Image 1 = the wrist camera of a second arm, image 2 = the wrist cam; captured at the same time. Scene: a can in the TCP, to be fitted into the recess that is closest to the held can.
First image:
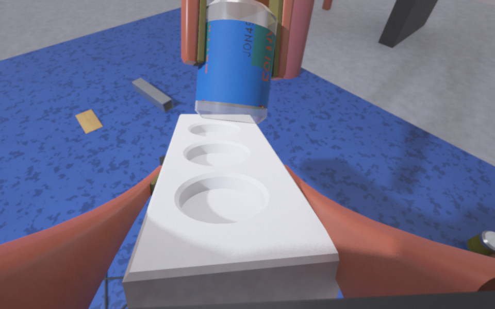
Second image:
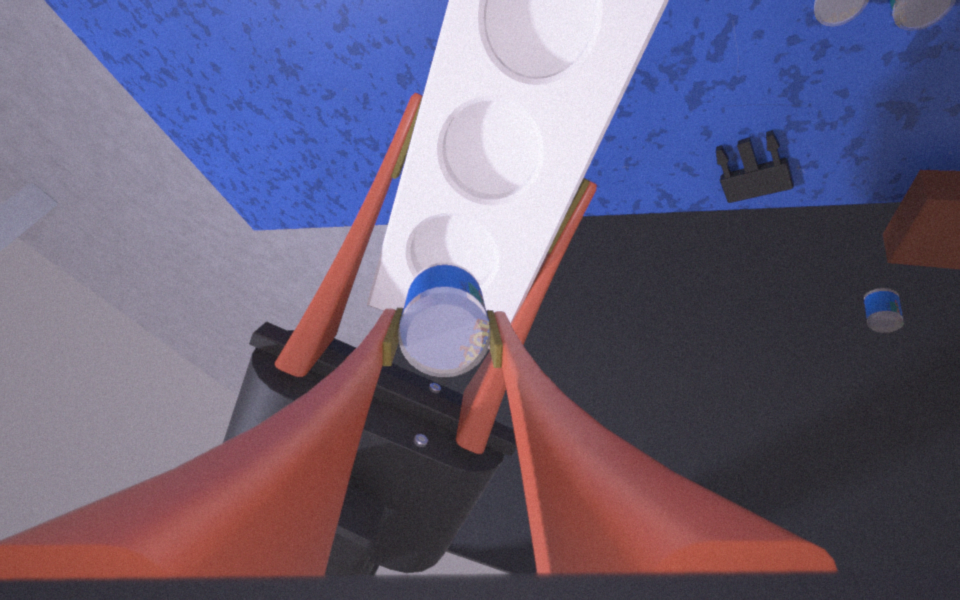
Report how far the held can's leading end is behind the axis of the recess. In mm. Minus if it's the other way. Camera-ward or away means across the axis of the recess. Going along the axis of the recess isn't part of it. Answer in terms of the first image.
+0.8
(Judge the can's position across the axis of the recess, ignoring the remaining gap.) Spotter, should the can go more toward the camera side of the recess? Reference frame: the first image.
Yes
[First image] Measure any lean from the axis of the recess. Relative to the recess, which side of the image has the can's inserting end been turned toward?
Left
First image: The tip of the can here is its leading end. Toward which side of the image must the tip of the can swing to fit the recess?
Right
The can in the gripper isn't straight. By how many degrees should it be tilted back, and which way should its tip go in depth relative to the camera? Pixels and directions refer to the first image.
15°, tip away from the camera
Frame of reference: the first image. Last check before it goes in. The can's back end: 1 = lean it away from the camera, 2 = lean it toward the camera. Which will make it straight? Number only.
2
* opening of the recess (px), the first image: [222, 193]
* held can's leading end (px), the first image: [230, 120]
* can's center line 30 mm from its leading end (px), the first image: [240, 12]
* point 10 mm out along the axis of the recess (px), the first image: [222, 166]
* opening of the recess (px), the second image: [451, 258]
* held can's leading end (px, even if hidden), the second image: [445, 296]
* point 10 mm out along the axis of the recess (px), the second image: [446, 272]
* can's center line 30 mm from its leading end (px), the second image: [444, 339]
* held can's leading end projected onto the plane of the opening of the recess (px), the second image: [458, 258]
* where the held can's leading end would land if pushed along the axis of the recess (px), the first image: [229, 192]
